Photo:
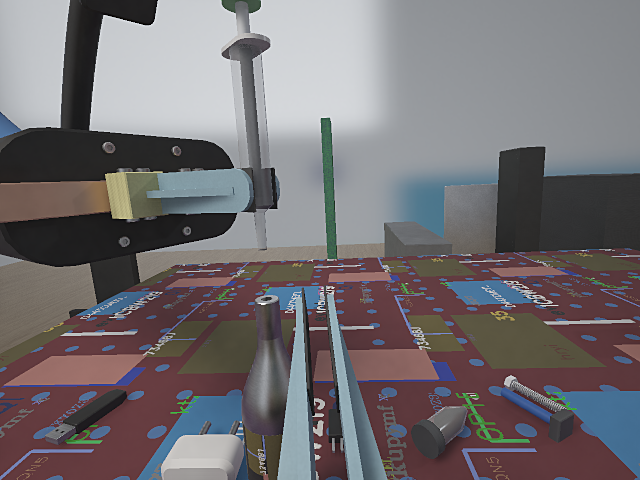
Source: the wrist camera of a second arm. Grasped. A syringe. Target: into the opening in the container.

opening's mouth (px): (266, 298)
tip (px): (262, 249)
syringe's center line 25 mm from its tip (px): (257, 187)
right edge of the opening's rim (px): (272, 298)
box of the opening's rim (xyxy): [261, 296, 272, 300]
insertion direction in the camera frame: [0.05, 0.98, 0.18]
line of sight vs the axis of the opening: 71 degrees
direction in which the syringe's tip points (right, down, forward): [0.05, 0.98, 0.18]
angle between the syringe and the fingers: 90 degrees
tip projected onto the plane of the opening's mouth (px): (266, 298)
